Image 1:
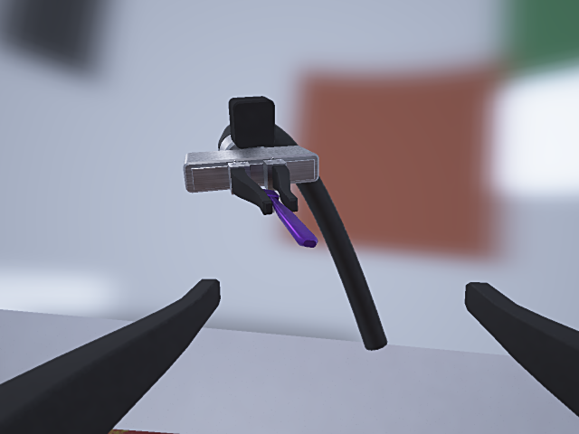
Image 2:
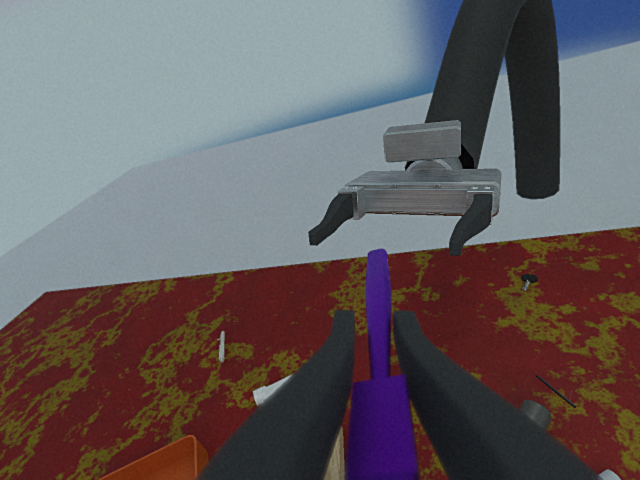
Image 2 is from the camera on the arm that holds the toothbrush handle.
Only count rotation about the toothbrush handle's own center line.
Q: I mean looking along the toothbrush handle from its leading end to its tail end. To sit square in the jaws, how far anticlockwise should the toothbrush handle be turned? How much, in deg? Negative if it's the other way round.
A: 14
